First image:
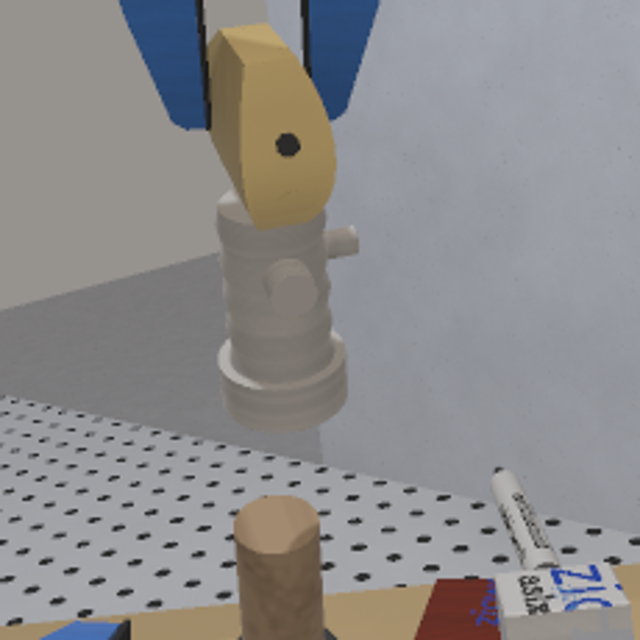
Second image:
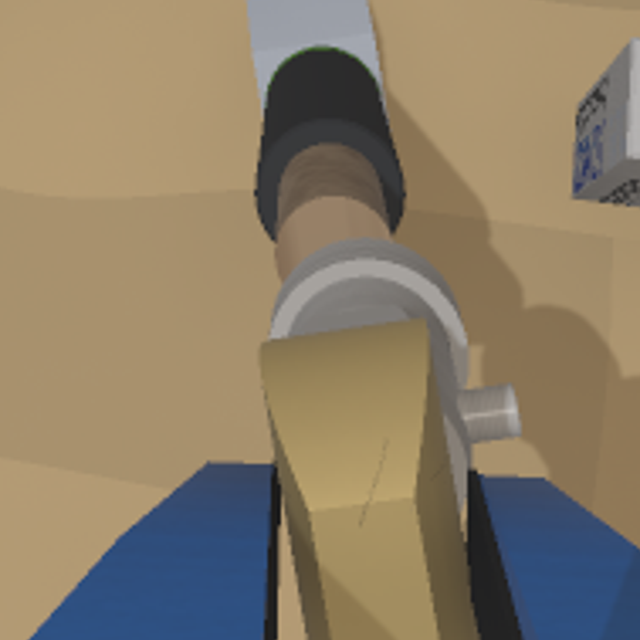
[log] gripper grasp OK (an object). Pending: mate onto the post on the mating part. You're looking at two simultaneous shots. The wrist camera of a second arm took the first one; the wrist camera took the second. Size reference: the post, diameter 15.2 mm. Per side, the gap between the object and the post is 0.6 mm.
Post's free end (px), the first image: (276, 523)
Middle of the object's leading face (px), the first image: (285, 395)
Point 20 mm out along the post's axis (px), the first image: (270, 428)
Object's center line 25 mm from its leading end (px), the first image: (274, 262)
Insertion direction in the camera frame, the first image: [0.03, 0.92, 0.39]
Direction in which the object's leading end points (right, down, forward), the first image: [0.05, 0.91, 0.40]
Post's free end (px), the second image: (334, 255)
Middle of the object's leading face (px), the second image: (366, 332)
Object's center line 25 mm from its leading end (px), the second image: (371, 424)
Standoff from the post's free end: 26.9 mm
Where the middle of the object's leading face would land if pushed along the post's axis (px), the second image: (357, 261)
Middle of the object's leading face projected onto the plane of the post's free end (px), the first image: (292, 524)
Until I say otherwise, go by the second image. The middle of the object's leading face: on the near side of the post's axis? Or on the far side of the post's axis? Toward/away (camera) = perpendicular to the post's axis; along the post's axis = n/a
Far side
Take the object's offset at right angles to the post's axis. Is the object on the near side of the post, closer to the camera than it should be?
No
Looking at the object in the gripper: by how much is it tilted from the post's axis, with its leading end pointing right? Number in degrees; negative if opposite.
1
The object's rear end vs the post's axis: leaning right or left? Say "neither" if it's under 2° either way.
neither
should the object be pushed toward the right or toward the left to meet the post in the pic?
toward the left
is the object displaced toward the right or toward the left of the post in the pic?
toward the right
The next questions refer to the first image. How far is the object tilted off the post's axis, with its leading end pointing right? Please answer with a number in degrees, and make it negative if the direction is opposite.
1
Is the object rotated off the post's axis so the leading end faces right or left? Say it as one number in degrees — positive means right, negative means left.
1
